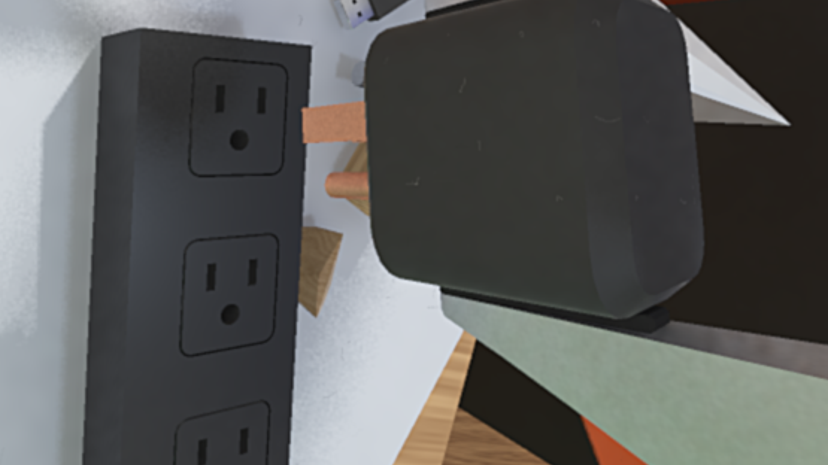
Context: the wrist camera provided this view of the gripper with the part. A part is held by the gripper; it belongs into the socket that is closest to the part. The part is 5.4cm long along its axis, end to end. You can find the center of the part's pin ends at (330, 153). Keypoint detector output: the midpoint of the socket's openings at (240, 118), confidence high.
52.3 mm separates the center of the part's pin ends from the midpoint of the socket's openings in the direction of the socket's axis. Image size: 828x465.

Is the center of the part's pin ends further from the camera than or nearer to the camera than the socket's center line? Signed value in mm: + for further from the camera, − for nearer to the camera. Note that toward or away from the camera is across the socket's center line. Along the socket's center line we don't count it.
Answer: -7.2

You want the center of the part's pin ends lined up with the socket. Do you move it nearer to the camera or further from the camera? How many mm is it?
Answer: Further, 7.2 mm

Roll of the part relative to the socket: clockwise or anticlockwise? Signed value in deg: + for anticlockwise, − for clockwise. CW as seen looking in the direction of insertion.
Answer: 1

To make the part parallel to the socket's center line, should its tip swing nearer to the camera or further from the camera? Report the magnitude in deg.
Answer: Further, 8°

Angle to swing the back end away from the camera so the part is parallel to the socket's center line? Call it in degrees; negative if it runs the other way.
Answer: -8

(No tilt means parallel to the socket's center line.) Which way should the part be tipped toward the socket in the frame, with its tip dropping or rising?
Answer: rising

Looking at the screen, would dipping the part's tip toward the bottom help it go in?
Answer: No

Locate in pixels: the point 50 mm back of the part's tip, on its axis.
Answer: (624, 144)

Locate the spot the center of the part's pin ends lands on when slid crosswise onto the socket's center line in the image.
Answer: (364, 135)

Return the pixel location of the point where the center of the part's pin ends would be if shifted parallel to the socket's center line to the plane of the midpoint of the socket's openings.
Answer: (213, 131)
